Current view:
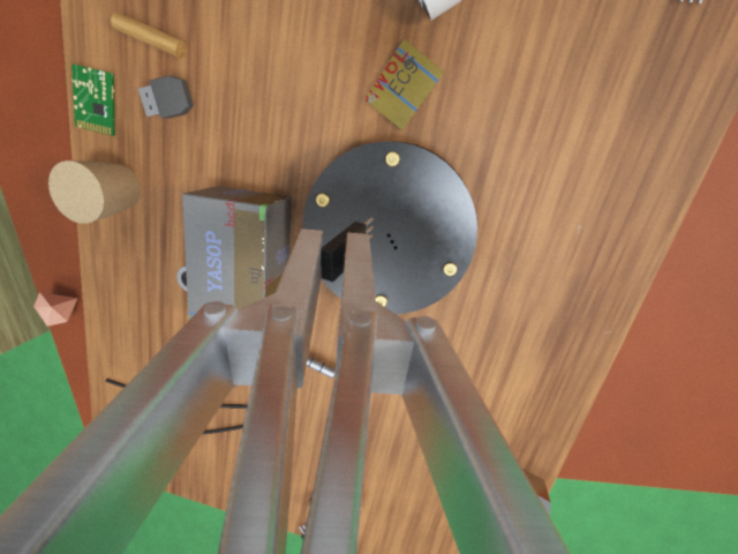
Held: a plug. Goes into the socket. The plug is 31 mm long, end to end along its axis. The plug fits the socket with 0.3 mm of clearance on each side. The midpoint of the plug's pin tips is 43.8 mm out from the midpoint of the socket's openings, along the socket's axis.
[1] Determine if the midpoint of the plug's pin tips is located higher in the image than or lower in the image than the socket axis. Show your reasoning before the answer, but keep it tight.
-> Tip at (371, 227), socket at (392, 241)
Gap along the axis ≈ 43.8 mm
Pushed straight in, it lands at (387, 208)
Its miss has a component of 33.0 px toward the top of the picture
Scale that way ≈ 2.02 px/mm
Offset = 33.0 / 2.02 = 16.3 mm
Answer: Higher
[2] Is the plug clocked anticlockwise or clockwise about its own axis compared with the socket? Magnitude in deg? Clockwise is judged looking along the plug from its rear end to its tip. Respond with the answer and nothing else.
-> Clockwise, 37°
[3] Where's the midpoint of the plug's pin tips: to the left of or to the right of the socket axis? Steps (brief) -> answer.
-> Tip at (371, 227), socket at (392, 241)
Gap along the axis ≈ 43.8 mm
Pushed straight in, it lands at (387, 208)
Its miss has a component of 5.4 px to the left
Scale that way ≈ 2.03 px/mm
Offset = 5.4 / 2.03 = 2.7 mm
Answer: Left
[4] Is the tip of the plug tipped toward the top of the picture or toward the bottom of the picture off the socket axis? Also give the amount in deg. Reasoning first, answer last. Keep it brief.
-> Tip at (371, 227)
30 mm back along its center line: (328, 264)
If it were straight, that would be at (354, 247)
The difference has a component of 20.0 px toward the bottom of the picture
At about 3.04 px/mm, that's 20.0 / 3.04 = 6.6 mm
Its rear end leans asin(6.6 / 30) = 13° that way, so its tip points toward the top of the picture
Answer: Up, 13°
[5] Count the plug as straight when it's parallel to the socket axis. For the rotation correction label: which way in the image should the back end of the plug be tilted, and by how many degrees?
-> Right, 18°
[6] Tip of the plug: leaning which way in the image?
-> Right
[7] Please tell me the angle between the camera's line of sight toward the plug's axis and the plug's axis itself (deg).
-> 38°
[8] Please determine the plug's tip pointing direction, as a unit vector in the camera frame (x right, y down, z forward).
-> [0.47, -0.49, 0.73]
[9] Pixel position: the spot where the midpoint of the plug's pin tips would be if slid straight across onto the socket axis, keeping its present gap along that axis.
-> (377, 268)
